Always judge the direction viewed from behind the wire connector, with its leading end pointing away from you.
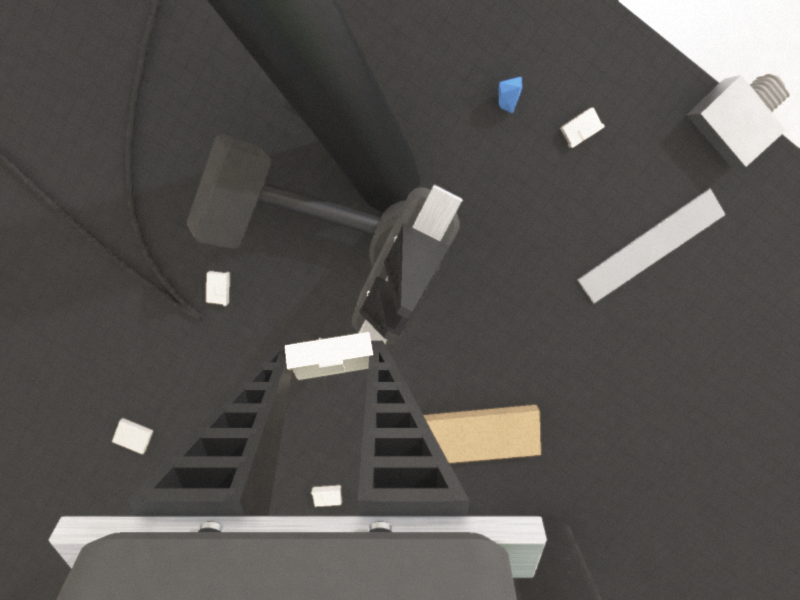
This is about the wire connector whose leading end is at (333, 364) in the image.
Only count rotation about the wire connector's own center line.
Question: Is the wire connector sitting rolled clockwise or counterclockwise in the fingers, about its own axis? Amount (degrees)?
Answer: 10° counterclockwise

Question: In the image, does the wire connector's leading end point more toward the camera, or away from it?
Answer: away
